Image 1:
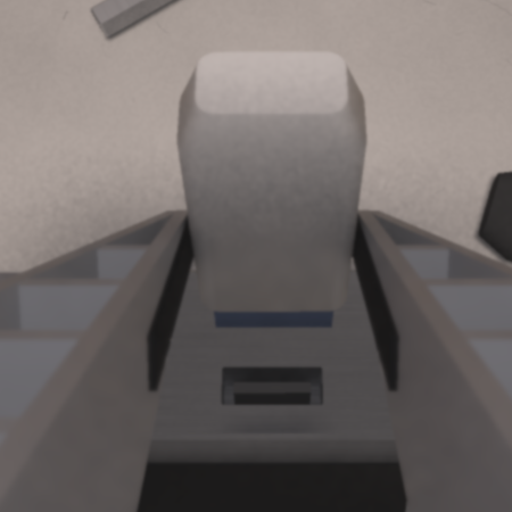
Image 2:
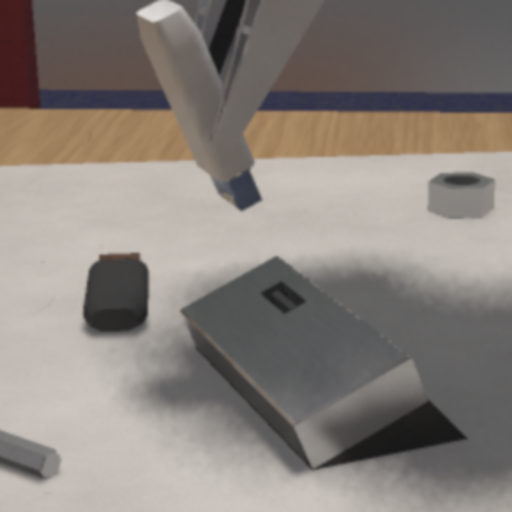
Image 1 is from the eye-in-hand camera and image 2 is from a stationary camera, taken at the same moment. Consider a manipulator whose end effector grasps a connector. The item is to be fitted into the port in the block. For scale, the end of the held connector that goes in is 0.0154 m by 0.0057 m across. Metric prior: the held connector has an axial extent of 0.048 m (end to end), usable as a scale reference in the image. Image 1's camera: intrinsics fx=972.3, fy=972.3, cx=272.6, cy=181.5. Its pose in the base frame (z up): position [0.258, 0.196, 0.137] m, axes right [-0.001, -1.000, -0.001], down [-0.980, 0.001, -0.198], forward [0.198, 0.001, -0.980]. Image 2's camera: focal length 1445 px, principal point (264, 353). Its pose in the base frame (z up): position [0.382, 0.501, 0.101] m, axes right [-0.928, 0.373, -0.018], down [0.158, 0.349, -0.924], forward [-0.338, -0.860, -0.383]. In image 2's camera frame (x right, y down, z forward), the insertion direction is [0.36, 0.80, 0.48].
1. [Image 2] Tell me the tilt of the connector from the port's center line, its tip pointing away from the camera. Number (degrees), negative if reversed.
0
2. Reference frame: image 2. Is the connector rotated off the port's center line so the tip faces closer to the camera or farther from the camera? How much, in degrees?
0°
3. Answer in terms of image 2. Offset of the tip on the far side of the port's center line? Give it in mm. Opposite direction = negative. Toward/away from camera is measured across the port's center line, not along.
0.3
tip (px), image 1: (273, 308)
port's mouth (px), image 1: (272, 385)
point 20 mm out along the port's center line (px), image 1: (271, 333)
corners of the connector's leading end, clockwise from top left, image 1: (217, 289), (330, 289), (332, 328), (215, 328)
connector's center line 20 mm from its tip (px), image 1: (273, 233)
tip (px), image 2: (240, 197)
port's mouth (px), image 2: (282, 297)
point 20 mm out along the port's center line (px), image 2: (252, 227)
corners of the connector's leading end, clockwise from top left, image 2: (218, 194), (239, 183), (263, 200), (241, 212)
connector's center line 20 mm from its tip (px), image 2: (207, 122)
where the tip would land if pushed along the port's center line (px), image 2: (283, 296)
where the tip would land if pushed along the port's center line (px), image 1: (273, 386)
